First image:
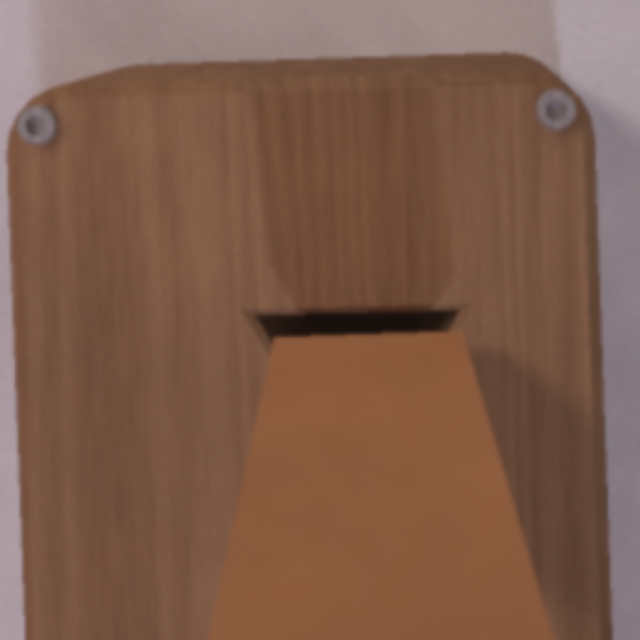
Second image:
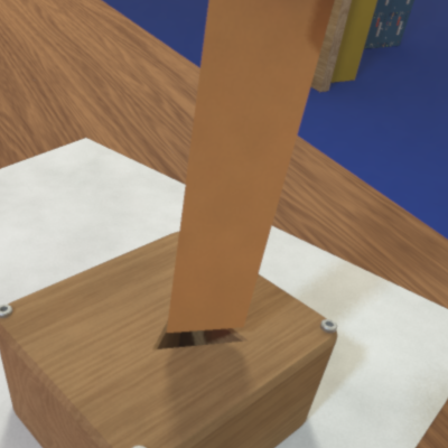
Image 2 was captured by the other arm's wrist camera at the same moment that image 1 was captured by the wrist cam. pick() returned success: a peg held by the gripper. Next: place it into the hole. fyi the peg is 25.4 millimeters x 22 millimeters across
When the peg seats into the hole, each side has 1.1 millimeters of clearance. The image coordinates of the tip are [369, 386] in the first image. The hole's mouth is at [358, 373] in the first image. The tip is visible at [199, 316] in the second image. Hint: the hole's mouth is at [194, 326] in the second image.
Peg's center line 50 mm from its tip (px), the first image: [375, 529]
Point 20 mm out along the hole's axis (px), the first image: [349, 417]
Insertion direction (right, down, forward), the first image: [0.07, -0.01, 1.00]
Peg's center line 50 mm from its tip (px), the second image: [225, 179]
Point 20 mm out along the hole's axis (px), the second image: [200, 278]
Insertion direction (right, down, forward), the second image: [-0.06, 0.72, 0.69]
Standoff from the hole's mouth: 0.57 cm
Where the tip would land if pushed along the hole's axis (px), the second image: [198, 329]
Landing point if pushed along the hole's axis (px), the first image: [371, 374]

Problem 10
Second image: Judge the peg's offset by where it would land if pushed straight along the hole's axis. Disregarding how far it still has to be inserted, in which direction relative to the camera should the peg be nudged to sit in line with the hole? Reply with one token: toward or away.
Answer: away

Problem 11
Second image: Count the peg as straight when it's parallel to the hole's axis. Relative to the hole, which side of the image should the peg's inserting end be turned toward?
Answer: Right

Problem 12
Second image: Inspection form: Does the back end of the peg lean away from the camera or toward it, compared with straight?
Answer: The back end leans 2.4° toward the camera.

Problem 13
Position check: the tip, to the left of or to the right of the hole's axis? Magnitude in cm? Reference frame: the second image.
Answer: Right, 0.13 cm

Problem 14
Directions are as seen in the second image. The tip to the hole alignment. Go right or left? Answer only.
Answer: Left

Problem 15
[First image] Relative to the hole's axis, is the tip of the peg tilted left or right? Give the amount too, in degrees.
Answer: Left, 3.3 degrees
